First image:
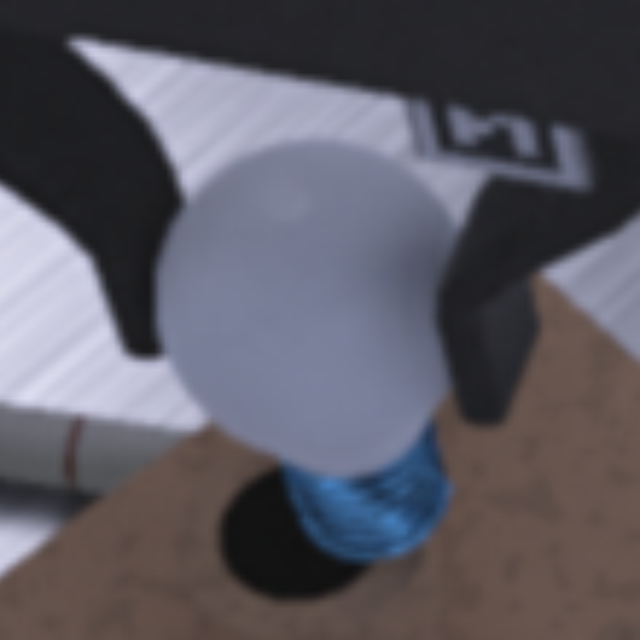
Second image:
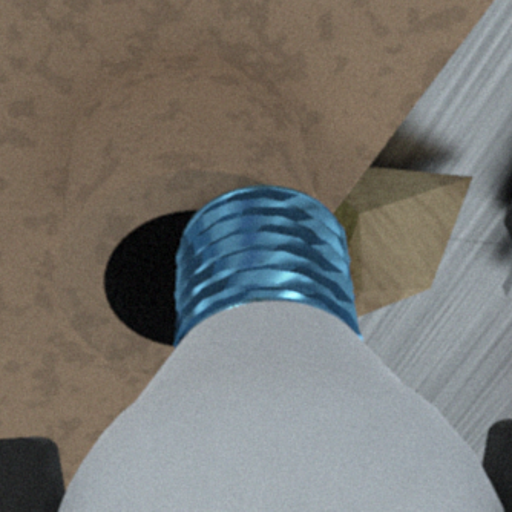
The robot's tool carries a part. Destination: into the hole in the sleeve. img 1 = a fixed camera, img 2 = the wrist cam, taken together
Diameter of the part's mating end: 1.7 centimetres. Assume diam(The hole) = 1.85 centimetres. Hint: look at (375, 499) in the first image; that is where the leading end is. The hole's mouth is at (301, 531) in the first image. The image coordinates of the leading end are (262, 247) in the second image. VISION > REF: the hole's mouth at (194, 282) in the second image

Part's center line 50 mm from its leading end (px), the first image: (293, 222)
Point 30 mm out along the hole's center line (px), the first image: (265, 370)
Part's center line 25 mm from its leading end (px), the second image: (273, 448)
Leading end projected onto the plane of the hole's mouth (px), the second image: (261, 238)
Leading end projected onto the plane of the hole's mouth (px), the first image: (376, 507)
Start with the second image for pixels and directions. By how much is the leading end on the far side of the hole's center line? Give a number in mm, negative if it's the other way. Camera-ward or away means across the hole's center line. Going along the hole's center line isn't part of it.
-4.8
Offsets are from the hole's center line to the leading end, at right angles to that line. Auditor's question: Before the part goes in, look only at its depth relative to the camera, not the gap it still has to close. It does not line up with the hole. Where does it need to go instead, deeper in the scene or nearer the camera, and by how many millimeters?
Deeper in the scene, 4.8 mm
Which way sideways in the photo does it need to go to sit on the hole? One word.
left
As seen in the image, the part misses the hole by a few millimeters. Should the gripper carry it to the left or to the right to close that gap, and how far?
To the left, 7.1 mm
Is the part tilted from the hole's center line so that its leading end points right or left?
Right
